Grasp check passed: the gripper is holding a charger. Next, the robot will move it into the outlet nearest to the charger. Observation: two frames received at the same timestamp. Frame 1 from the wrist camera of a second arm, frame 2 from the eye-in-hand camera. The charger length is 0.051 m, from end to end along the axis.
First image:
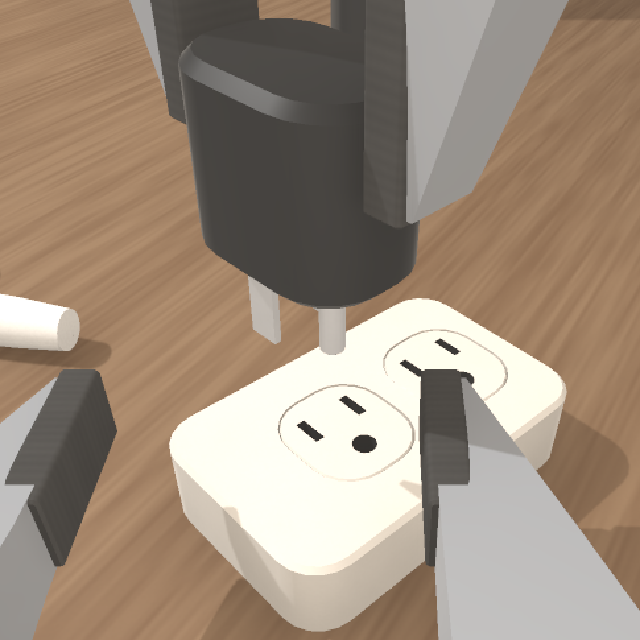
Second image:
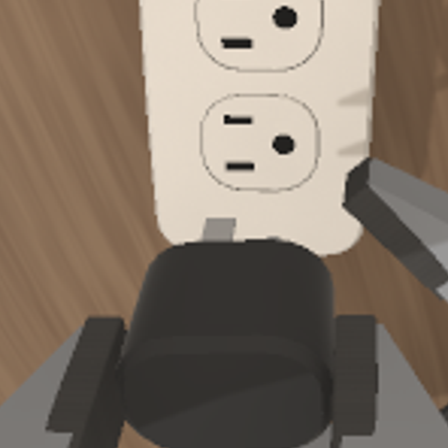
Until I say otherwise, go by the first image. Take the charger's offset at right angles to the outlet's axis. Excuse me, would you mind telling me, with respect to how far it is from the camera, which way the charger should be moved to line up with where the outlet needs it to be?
Farther from the camera
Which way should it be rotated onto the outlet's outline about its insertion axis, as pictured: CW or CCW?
CW
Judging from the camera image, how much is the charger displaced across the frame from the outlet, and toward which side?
7 mm toward the left
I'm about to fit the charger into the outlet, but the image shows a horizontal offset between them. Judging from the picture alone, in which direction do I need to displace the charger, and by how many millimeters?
Right, 7 mm.
